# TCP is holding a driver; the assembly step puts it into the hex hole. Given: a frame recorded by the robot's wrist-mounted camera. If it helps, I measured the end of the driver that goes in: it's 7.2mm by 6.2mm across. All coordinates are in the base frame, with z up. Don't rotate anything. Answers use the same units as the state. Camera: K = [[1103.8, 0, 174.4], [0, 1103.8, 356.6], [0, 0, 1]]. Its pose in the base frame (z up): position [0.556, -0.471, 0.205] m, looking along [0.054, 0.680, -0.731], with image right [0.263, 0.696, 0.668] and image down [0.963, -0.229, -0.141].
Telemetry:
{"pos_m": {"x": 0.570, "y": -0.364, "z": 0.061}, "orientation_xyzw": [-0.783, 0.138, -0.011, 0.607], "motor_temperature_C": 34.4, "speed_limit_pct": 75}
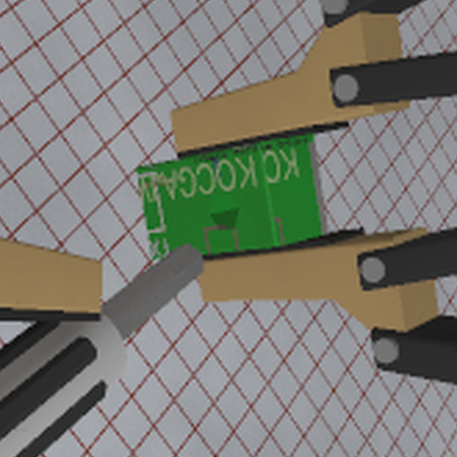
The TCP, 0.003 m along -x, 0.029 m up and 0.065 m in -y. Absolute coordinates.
{"x": 0.567, "y": -0.429, "z": 0.090}
